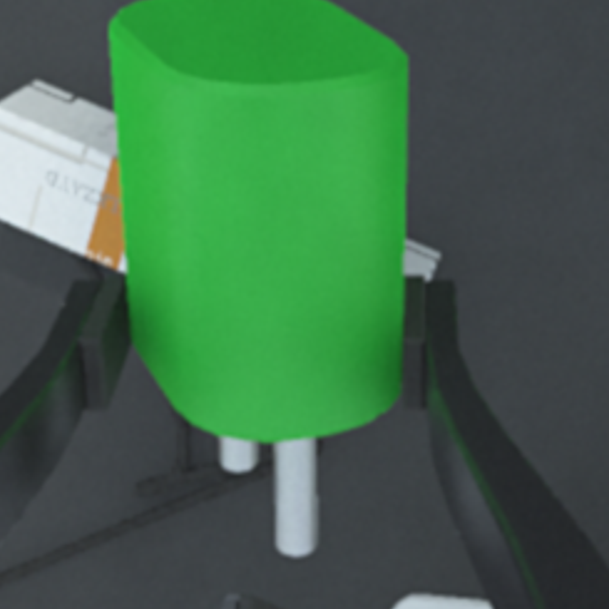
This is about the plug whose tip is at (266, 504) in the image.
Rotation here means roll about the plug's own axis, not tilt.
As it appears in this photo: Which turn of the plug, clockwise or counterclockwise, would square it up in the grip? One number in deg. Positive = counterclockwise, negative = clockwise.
-25
